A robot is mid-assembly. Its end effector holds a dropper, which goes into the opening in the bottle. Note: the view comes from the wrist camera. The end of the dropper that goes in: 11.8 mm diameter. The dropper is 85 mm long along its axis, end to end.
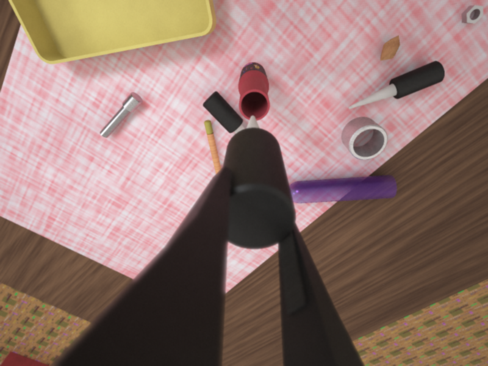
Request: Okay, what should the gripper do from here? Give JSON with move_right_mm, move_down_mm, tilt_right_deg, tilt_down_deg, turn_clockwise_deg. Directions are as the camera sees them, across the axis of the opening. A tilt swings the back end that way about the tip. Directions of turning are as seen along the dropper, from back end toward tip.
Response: {"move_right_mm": 1.1, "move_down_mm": 1.4, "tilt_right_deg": 0, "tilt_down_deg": 0, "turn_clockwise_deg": 0}

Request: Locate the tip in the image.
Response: [252, 117]

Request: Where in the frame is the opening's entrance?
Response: [254, 105]

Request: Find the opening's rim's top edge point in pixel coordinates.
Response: [254, 91]

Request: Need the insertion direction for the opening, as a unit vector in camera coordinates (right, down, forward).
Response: [0.02, -0.51, 0.86]

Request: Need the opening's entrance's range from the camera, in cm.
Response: 17.1 cm

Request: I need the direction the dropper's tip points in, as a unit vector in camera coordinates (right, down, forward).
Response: [0.02, -0.51, 0.86]

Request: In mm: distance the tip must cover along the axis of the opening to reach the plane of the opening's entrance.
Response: Can't tell exactly when looking along the axis: about 27 to 45 mm. A look from the side would help.

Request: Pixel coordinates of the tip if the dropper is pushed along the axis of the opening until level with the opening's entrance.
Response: [252, 103]

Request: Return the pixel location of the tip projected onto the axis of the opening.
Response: [254, 120]
